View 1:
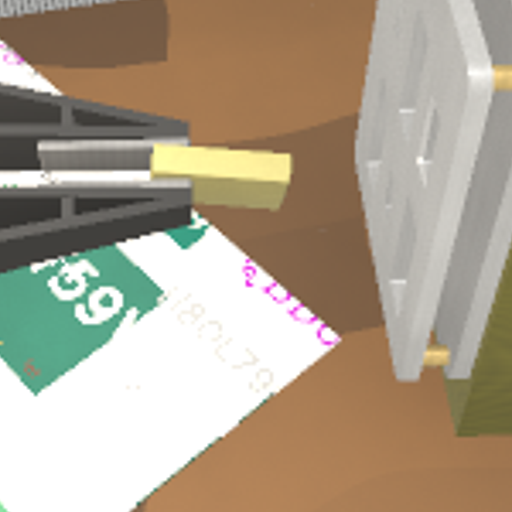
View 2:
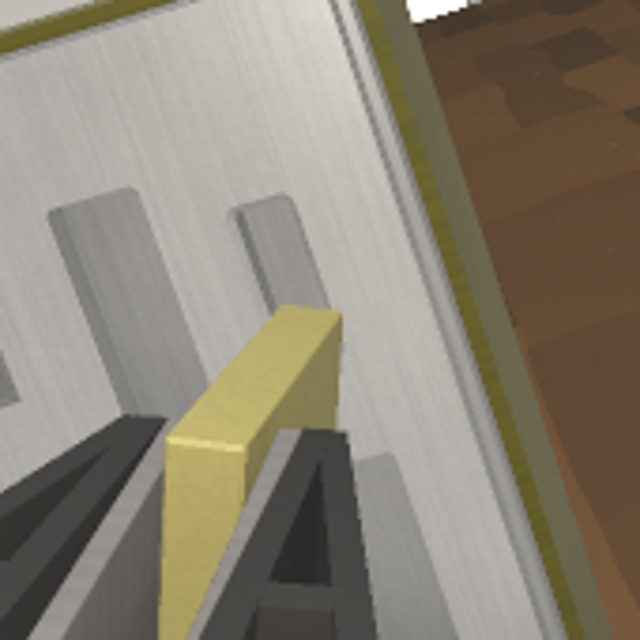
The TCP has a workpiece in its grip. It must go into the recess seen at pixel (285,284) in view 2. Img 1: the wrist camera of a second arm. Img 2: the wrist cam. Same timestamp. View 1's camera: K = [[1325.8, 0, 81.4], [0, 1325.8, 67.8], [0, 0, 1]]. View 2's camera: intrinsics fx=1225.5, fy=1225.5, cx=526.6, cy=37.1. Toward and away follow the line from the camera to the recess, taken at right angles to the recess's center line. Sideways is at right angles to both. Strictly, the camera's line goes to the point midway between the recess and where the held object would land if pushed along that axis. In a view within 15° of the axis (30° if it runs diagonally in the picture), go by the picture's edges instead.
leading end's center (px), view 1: (285, 182)
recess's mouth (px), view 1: (428, 141)
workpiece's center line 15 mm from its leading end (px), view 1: (214, 177)
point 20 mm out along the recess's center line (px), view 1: (334, 144)
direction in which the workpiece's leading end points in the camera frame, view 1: [1.00, 0.07, -0.05]
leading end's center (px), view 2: (307, 402)
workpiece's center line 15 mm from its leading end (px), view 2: (257, 477)
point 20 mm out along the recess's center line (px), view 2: (247, 353)
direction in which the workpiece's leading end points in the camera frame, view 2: [0.11, -0.14, 0.98]
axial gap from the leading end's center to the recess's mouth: 31.1 mm
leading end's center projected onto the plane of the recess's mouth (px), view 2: (354, 285)
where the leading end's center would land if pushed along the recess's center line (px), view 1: (433, 178)
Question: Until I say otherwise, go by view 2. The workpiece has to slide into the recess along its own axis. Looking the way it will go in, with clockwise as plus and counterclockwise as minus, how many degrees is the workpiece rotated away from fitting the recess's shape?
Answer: +21°
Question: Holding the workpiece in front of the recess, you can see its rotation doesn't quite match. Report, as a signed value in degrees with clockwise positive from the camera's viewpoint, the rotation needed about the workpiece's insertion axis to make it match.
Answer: -21 degrees
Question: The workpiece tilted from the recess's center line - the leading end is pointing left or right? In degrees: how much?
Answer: 6 degrees right
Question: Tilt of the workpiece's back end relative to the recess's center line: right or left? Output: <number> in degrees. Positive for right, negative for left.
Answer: -6
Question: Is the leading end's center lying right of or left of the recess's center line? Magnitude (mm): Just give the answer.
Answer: 7.7 mm right
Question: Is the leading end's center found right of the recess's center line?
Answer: yes
